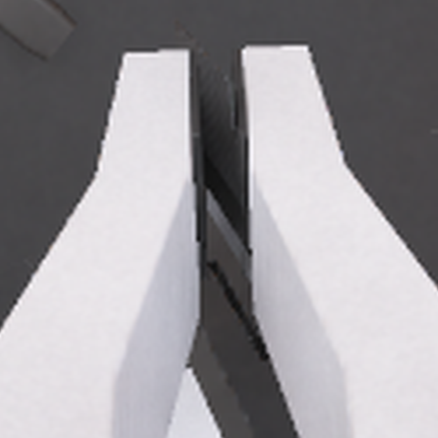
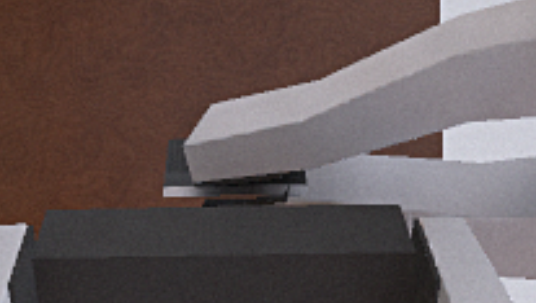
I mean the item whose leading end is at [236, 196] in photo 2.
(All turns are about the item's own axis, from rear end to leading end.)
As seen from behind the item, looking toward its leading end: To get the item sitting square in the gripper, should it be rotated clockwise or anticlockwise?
clockwise
